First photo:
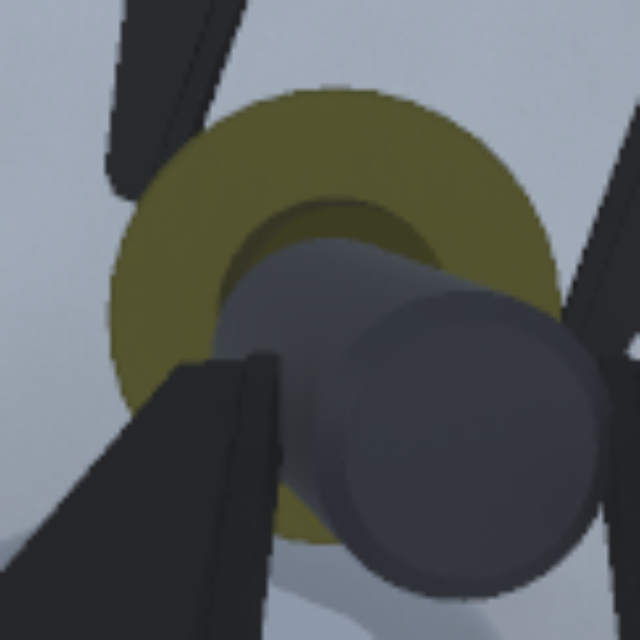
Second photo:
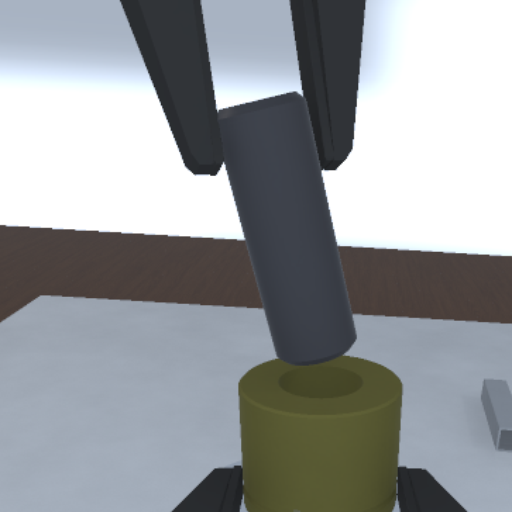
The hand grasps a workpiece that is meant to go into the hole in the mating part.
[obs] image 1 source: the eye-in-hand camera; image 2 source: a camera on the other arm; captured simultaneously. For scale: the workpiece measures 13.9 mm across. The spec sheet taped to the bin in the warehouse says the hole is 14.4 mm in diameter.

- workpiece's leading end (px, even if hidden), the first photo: [326, 355]
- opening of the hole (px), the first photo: [334, 316]
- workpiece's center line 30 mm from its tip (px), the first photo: [428, 421]
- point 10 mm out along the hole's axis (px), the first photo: [326, 319]
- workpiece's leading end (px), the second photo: [318, 351]
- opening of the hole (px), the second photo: [320, 381]
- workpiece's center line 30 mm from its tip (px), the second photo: [273, 168]
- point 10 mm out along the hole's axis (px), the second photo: [321, 324]
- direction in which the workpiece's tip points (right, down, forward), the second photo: [0.21, 0.88, 0.43]
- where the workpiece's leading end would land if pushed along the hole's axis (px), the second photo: [318, 376]
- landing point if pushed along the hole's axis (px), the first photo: [329, 353]

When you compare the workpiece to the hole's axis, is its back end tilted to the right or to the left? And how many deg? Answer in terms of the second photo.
left, 13.1°

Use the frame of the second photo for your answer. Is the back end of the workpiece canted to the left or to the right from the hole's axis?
left

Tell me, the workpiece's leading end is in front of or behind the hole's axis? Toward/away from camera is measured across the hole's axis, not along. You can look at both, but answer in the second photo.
behind

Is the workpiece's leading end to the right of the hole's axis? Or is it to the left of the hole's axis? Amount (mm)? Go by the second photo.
0 mm

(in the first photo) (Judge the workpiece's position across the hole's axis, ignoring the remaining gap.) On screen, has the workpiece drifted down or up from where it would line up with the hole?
Down

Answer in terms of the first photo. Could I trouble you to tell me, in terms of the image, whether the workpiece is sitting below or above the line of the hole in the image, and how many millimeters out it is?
Below, 2 mm
